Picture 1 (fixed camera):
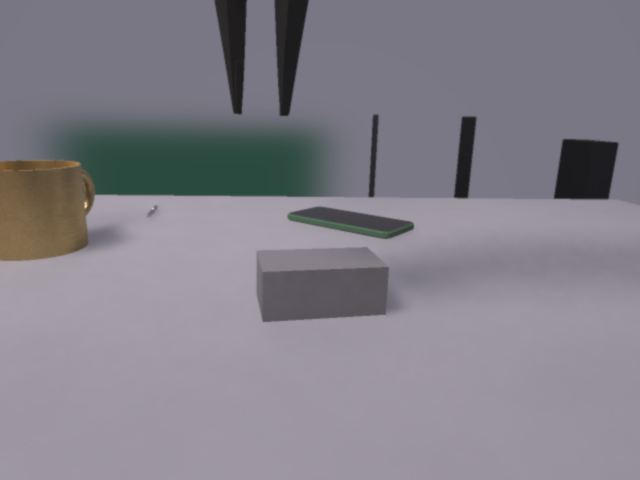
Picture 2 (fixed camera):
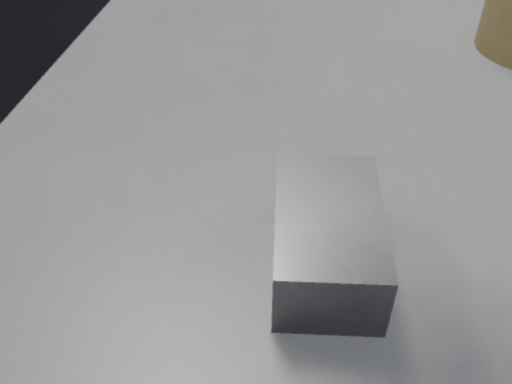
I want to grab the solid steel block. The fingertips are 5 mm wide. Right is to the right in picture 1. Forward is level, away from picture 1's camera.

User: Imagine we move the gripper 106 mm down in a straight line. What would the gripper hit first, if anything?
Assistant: The solid steel block
